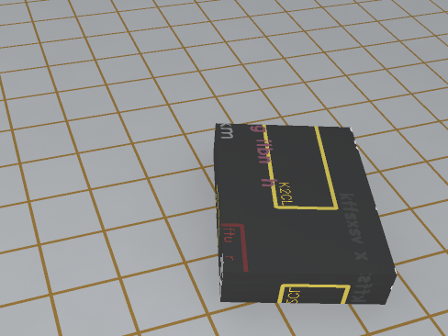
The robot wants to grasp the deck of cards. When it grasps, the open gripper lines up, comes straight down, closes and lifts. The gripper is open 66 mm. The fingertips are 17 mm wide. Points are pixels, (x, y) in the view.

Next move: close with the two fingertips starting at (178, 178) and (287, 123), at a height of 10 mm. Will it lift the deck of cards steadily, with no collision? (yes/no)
no
